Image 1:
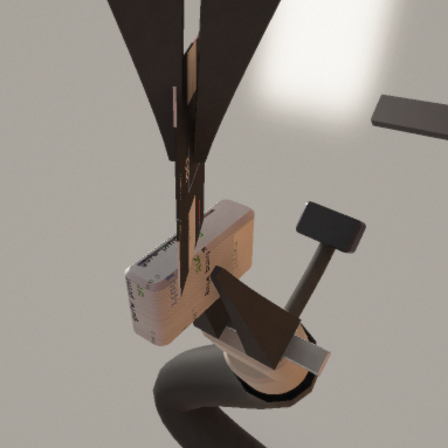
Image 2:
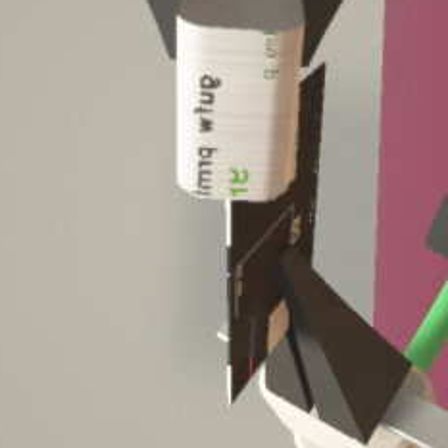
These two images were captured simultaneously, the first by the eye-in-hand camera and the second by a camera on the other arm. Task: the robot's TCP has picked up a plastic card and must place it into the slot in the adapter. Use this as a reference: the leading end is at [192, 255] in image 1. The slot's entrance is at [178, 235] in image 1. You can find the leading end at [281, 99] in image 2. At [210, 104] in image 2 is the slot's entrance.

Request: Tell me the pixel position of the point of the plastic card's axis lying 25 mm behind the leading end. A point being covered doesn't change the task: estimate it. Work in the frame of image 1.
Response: [192, 206]
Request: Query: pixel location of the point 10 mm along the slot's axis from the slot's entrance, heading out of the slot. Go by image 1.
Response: [177, 217]
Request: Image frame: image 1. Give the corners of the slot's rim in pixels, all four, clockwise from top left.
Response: [137, 264], [211, 209], [214, 210], [140, 265]
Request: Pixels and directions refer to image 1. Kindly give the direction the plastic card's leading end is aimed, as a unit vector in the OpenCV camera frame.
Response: [-0.02, 0.78, 0.63]
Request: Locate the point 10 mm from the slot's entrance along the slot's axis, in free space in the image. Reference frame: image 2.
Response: [208, 141]
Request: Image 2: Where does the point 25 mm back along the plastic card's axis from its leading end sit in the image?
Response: [278, 183]
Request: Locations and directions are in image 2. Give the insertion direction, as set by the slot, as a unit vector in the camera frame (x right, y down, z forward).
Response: [0.07, -0.82, -0.56]
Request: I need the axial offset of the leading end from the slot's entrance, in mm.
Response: 3.2
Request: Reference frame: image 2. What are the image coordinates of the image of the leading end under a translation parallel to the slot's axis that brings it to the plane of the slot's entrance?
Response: [282, 88]
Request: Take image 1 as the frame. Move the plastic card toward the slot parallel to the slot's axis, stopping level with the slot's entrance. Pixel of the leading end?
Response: [192, 261]
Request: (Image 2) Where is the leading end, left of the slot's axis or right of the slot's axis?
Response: right
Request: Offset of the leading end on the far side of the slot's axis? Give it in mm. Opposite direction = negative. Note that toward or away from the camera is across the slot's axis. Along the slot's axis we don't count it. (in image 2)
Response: 11.6
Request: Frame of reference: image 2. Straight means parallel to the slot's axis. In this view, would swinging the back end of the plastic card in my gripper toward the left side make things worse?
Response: No
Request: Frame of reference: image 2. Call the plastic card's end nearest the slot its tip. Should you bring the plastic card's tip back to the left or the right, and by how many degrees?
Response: The right, 3°
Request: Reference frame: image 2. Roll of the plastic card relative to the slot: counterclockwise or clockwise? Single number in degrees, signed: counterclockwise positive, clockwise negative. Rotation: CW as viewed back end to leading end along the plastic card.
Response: 28
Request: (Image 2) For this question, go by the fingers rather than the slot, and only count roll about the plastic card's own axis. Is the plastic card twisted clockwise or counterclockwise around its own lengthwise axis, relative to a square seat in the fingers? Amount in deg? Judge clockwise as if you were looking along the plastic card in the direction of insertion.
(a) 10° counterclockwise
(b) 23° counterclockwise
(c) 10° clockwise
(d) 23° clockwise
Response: c
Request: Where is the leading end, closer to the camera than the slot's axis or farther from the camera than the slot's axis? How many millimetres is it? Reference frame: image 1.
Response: 20.0 mm closer
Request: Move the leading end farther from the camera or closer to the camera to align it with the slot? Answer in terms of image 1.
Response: farther
